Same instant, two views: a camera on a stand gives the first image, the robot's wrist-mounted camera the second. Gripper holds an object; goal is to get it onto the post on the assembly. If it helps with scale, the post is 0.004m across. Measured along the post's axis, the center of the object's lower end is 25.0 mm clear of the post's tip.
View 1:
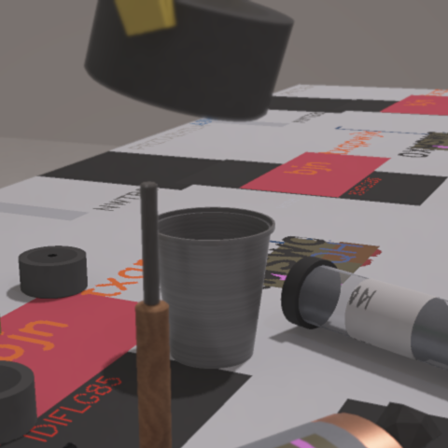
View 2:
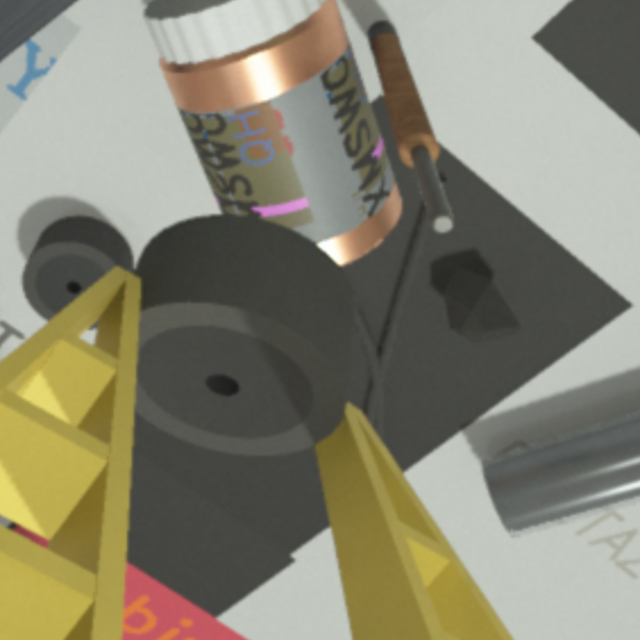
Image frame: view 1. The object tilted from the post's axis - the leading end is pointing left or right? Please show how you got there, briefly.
Leading end at (175, 91)
10 mm back along its center line: (189, 37)
If it were straight, that would be at (174, 35)
The difference has a component of 14.4 px right
At about 5.52 px/mm, that's 14.4 / 5.52 = 2.6 mm
Its rear end leans asin(2.6 / 10) = 15° that way, so its leading end points left
Final answer: left
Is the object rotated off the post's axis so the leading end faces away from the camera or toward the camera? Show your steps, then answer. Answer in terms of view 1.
If it were straight, the object would be seen about 83° from end-on
It's seen about 78° from end-on
Its rear end leans 83 - 78 = 5° toward the camera, so its leading end points away from the camera
Final answer: away
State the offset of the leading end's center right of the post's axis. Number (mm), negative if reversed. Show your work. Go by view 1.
Leading end at (175, 91), post at (148, 183)
Gap along the axis ≈ 25.0 mm
Pushed straight on, it lands at (177, 221)
Its miss has a component of 28.0 px right
Scale that way ≈ 4.72 px/mm
Offset = 28.0 / 4.72 = 5.9 mm
Final answer: +5.9
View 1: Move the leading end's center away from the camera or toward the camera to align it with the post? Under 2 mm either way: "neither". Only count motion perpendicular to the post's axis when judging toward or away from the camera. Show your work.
View 1: leading end at (175, 91), post at (148, 183)
View 2: leading end at (244, 292), post at (443, 224)
Let g be the gap along the axis, d the offset away from view 1's camera, and s the offset to the right in view 1
s ≈ 5.9 mm
In view 1 it looks 16.8 mm out along the axis: 0.98 g + 0.22 d = 16.8
In view 2 it looks -31.8 mm across the axis (right is positive): 0.84 d - 0.54 s = -31.8
Solving: g = 24.8 mm, d = -34.1 mm
Final answer: away
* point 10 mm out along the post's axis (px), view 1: (147, 139)
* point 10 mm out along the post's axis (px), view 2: (452, 254)
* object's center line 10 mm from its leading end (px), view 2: (232, 342)
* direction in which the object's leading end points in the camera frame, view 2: [0.23, -0.63, 0.74]
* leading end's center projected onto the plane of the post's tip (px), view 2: (249, 212)
